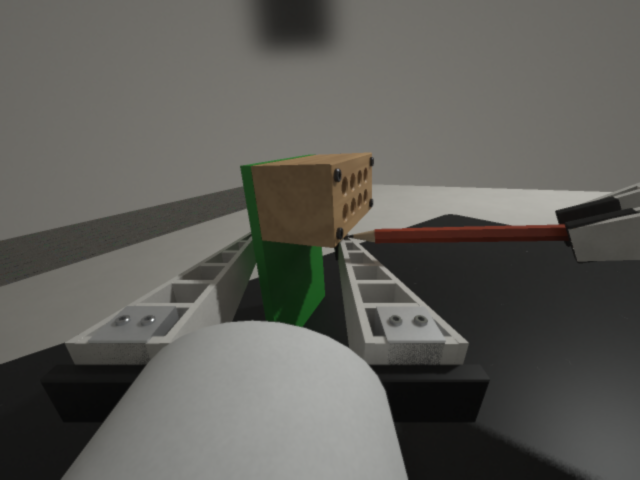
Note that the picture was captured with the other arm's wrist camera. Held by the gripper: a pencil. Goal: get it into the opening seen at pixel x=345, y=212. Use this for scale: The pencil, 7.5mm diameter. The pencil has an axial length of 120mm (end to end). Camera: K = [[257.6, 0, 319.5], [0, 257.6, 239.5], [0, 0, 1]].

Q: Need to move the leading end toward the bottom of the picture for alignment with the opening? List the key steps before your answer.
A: Leading end at [346, 236], opening at [345, 212]
Gap along the axis ≈ 0.2 mm
Pushed straight in, it lands at [346, 236]
Its miss has a component of 23.5 px toward the bottom of the picture
Scale that way ≈ 1.93 px/mm
Offset = 23.5 / 1.93 = 12.2 mm
So: no
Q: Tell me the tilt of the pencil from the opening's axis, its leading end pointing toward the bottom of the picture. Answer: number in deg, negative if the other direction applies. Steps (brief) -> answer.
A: Leading end at [346, 236]
50 mm back along its center line: [449, 234]
If it were straight, that would be at [452, 246]
The difference has a component of 10.6 px toward the top of the picture
At about 2.14 px/mm, that's 10.6 / 2.14 = 5.0 mm
Its rear end leans asin(5.0 / 50) = 6° that way, so its leading end points toward the bottom of the picture
So: 6
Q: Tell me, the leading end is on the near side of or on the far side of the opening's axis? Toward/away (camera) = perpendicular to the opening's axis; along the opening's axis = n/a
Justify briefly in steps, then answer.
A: Leading end at [346, 236], opening at [345, 212]
Gap along the axis ≈ 0.2 mm
Pushed straight in, it lands at [346, 236]
Its miss has a component of 2.3 px to the far side
Scale that way ≈ 0.6 px/mm
Offset = 2.3 / 0.6 = 3.8 mm
So: far side
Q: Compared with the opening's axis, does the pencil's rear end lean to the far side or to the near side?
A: far side
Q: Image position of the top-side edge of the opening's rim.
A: [346, 204]
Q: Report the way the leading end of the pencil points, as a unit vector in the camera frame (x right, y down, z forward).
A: [-0.98, 0.02, 0.21]
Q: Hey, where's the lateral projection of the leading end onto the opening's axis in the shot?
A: [346, 212]
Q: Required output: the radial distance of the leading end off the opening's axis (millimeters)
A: 12.8 mm
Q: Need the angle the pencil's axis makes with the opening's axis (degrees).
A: 13°
